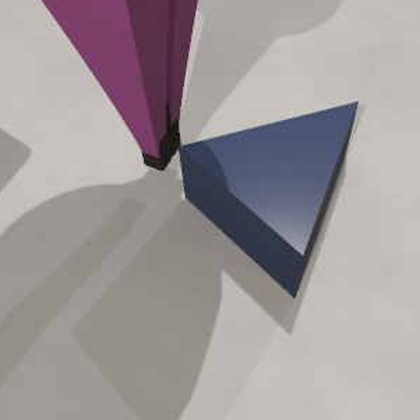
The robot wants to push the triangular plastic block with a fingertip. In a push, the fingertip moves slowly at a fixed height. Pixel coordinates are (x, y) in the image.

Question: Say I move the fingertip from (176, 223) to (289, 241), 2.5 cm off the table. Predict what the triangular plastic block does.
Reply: It slides, and turns counterclockwise by about 25° (seen from above).

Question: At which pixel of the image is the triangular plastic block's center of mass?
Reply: (278, 188)

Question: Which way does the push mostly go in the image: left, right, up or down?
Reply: right
